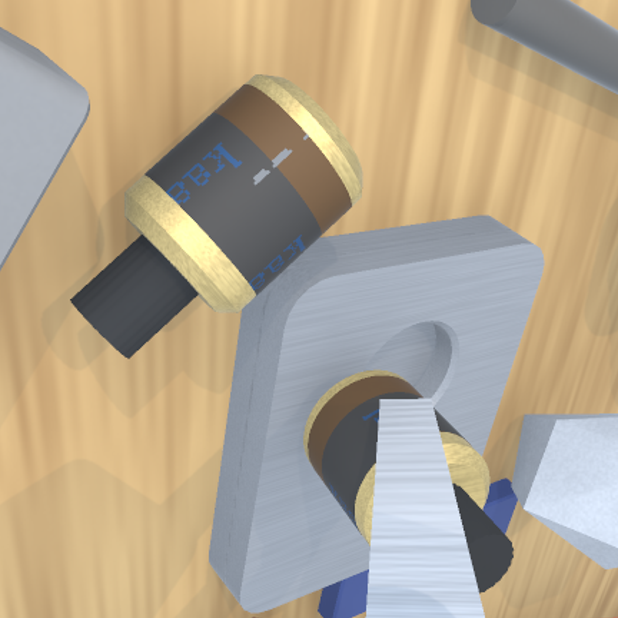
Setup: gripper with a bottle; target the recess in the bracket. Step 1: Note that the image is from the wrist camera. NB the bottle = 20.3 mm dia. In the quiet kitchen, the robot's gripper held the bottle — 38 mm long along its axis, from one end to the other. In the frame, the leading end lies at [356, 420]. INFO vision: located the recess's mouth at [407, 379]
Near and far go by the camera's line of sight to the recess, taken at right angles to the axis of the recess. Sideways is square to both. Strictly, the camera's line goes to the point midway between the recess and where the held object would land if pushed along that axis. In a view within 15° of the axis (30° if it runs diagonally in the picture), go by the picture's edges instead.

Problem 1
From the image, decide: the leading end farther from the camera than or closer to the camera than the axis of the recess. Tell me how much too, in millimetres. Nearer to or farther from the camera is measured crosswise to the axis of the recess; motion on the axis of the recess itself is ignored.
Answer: closer, 8.8 mm
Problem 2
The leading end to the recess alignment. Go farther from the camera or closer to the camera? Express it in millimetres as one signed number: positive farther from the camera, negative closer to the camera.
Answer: 8.8
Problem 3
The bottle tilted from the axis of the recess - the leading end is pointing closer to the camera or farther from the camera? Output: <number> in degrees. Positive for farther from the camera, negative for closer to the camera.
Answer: 13.0
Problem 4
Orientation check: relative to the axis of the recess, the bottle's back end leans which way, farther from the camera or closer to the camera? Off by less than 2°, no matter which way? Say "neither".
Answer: closer
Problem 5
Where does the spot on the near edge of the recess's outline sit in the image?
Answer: [380, 352]
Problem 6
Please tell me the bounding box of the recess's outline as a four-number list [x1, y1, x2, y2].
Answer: [357, 325, 455, 430]
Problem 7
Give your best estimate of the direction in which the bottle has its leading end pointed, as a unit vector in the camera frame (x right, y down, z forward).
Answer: [-0.44, -0.48, 0.76]
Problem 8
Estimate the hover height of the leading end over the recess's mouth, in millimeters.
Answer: 4.2 mm
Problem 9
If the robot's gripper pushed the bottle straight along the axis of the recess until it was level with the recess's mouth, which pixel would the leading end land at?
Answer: [341, 405]
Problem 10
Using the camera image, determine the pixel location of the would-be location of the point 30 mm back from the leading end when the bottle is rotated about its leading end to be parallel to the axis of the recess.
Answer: [480, 538]
